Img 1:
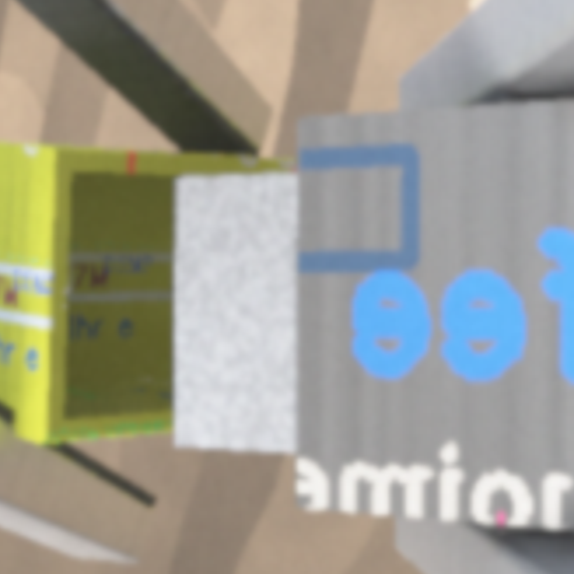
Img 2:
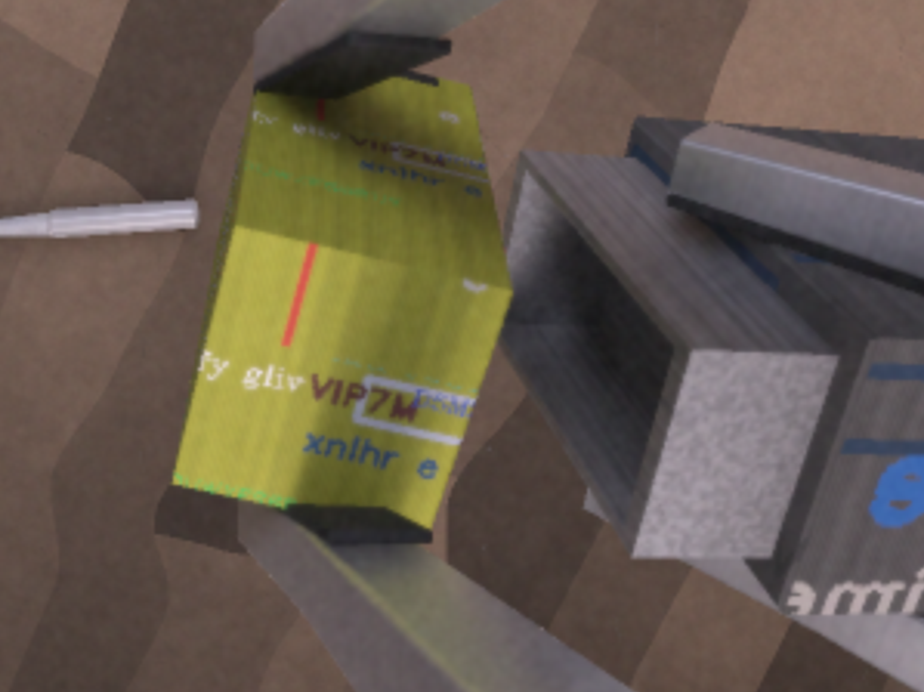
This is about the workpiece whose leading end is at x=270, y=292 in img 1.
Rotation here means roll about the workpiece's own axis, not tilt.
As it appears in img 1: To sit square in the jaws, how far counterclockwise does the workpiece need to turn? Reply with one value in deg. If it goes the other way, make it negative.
-27
